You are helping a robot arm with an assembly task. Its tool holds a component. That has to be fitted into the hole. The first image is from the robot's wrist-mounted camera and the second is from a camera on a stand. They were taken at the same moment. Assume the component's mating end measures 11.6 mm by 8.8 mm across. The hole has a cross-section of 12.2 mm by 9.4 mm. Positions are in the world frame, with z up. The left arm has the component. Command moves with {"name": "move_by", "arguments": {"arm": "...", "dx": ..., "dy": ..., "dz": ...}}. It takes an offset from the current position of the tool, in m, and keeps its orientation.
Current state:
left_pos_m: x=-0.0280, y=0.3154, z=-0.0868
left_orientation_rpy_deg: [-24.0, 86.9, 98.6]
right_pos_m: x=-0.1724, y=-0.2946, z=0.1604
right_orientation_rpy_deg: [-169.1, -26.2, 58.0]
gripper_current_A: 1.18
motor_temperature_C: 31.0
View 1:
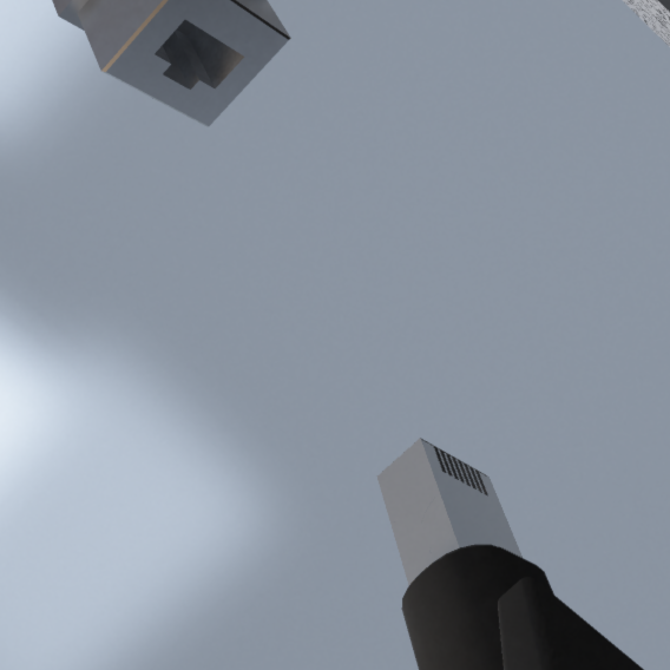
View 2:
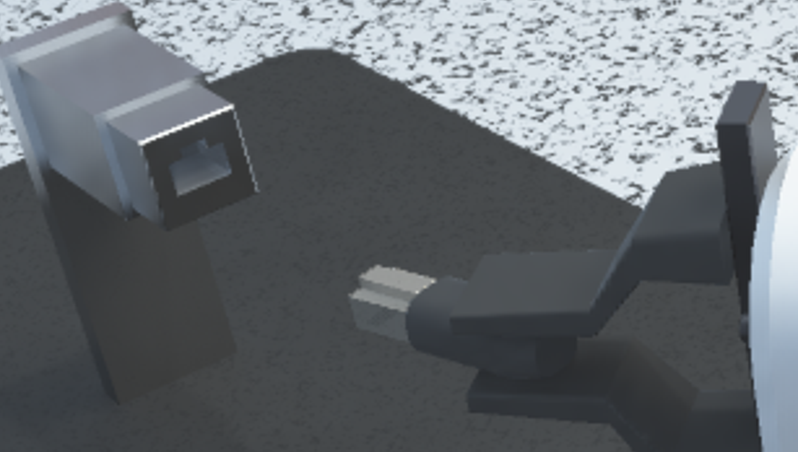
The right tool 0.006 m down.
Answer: {"name": "move_by", "arguments": {"arm": "right", "dx": 0.0000, "dy": 0.0000, "dz": -0.0060}}
